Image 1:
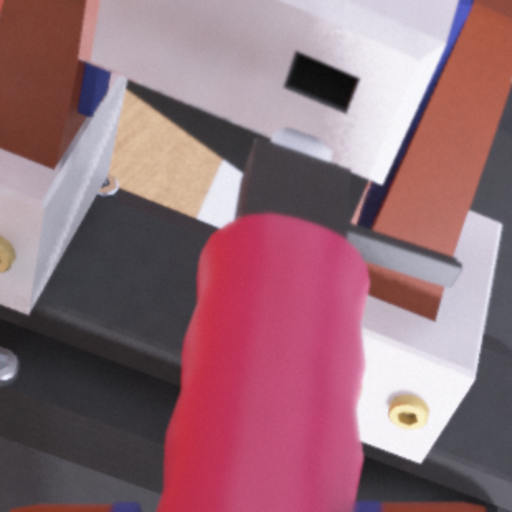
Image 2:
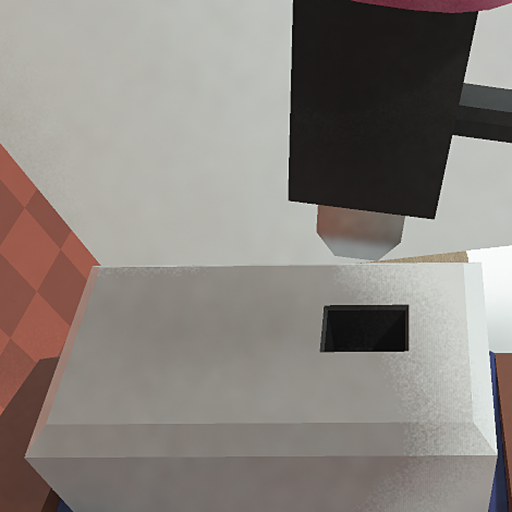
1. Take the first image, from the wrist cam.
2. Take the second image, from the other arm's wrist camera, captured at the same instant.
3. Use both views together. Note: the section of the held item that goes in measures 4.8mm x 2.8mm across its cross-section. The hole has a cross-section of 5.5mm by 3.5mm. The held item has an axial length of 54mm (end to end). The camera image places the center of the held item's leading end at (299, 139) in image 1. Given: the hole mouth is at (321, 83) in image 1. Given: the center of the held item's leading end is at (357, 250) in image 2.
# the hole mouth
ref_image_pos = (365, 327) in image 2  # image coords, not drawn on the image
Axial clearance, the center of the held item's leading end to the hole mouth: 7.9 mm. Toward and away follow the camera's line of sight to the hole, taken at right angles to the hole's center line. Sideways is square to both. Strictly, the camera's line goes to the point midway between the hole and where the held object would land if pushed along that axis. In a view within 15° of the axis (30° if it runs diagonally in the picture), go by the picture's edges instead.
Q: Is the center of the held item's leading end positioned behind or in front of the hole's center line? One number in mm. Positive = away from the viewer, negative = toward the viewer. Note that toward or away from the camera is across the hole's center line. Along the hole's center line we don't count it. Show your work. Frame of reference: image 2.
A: Image 2: leading end at (357, 250), hole at (365, 327)
Image 1: leading end at (299, 139), hole at (321, 83)
Let g be the gap along the axis, d the offset away from image 2's camera, and s the offset to the right in image 2
s ≈ 0.0 mm
In image 2 it looks 4.7 mm out along the axis: 0.61 g + 0.8 d = 4.7
In image 1 it looks 4.8 mm out along the axis: 0.59 g - 0.8 d - 0.11 s = 4.8
Solving: g = 7.9 mm, d = -0.2 mm
So: -0.2
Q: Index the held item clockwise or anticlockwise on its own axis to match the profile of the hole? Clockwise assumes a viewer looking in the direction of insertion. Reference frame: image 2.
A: anticlockwise
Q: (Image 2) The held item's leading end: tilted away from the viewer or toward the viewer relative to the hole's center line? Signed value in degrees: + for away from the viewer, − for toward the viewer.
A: -4
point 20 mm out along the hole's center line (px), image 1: (262, 234)
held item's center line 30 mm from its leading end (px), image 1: (268, 409)
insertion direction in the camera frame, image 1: [0.20, -0.77, 0.60]
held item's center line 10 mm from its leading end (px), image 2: (374, 101)
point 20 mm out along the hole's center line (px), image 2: (339, 71)
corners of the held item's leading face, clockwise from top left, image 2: (337, 239), (379, 244), (377, 261), (334, 255)
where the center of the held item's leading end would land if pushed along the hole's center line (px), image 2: (365, 329)
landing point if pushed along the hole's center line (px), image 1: (320, 84)
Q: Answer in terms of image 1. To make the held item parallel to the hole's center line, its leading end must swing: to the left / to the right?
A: right
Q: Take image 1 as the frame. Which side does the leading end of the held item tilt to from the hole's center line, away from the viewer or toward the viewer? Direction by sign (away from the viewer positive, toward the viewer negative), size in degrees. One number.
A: 5
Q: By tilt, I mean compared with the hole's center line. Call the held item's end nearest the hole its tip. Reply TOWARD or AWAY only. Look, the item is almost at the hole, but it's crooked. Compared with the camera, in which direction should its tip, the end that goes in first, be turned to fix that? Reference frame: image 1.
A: TOWARD
